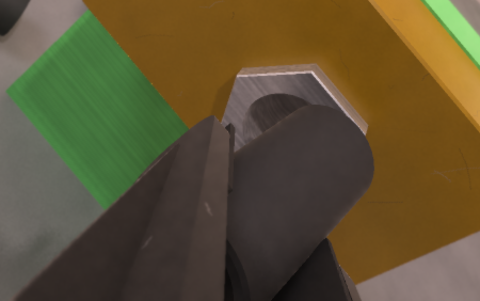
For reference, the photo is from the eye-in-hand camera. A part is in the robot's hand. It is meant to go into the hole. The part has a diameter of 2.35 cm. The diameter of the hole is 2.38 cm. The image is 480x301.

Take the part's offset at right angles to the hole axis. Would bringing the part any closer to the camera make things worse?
Yes
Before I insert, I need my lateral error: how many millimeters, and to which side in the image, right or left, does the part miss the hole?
10.0 mm, right
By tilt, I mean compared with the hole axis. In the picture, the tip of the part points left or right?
right
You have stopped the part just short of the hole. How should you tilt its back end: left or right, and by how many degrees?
Right, 16°
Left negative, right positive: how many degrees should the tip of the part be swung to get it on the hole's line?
-16°
